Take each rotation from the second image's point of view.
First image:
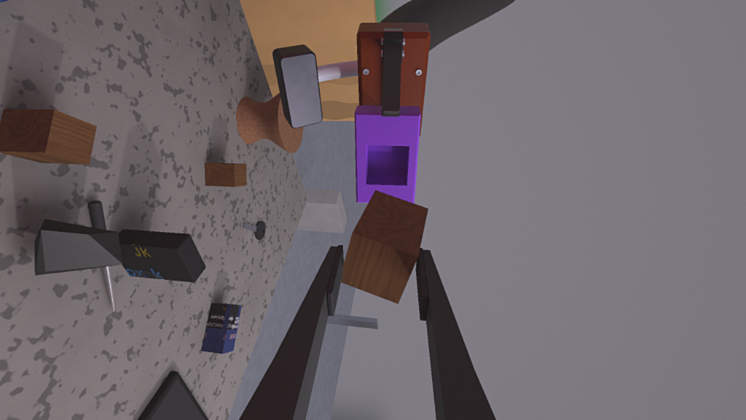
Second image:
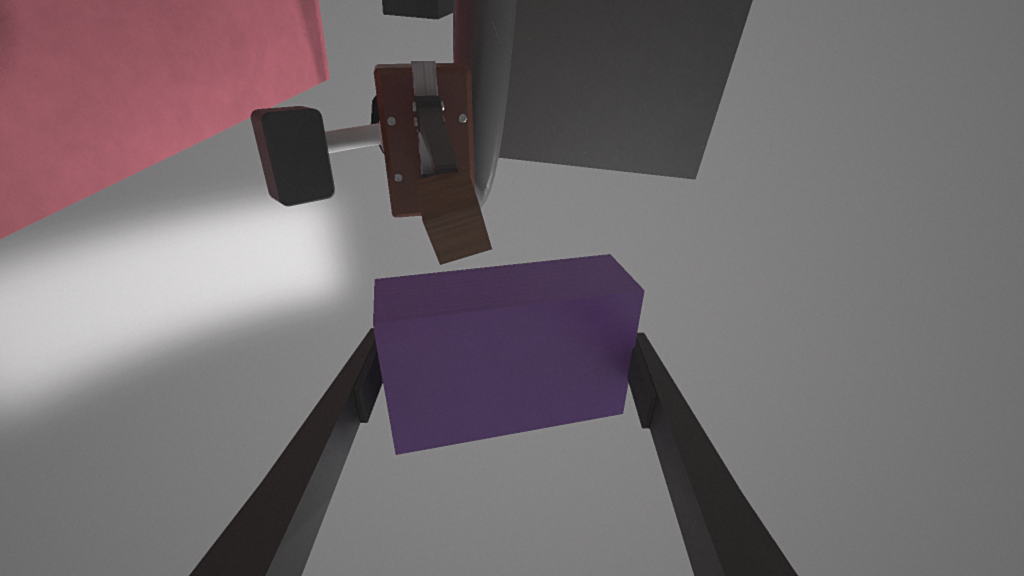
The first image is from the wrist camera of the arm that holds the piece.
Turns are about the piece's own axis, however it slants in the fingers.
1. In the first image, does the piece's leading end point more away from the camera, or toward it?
Away
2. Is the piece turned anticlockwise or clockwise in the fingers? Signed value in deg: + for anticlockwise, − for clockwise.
14
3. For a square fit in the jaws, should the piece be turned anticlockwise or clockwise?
Clockwise
